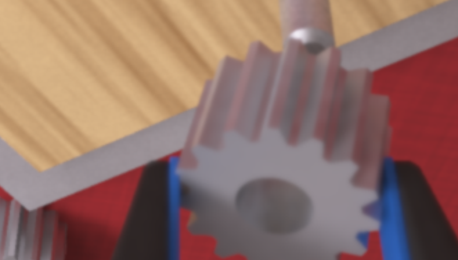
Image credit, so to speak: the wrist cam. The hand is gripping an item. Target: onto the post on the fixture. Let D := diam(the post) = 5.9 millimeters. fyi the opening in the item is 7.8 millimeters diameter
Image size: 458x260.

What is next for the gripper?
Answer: Swing the item's rear end 12.1° right and 6.8° to the far side, pivoting on its leading end. Move the item 0.0022 m right. Then guide it straight on.
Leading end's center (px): (295, 114)
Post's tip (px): (310, 54)
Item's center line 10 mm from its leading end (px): (280, 179)
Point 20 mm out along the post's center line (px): (325, 192)
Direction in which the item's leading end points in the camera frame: [0.22, -0.64, 0.74]
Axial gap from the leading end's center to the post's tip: 0.0093 m
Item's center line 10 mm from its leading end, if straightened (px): (302, 186)
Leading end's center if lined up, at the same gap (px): (316, 114)
